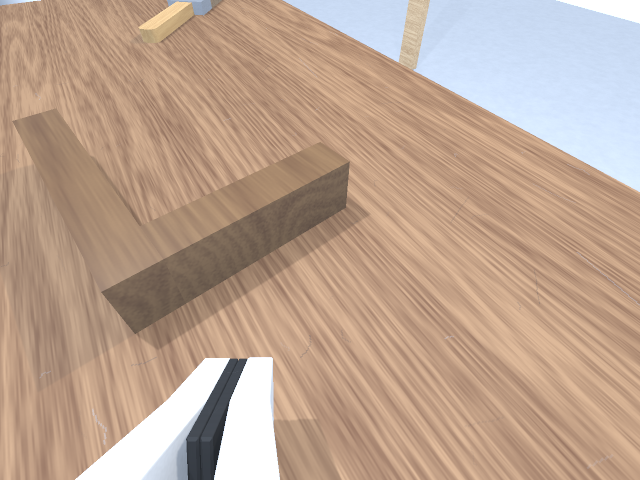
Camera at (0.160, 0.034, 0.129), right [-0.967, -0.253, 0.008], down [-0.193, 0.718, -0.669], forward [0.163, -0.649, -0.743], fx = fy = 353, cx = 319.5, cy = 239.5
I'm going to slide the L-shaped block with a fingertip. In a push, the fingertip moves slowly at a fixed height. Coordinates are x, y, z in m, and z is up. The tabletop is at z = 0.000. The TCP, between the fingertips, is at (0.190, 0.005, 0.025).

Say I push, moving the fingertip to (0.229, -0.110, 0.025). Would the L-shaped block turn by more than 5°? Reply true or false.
true

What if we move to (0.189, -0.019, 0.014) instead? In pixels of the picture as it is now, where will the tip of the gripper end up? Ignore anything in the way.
(275, 335)

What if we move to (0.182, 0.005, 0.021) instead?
(268, 401)

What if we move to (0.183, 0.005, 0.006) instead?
(270, 416)

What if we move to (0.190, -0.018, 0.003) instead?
(273, 349)

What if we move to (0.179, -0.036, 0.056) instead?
(314, 222)
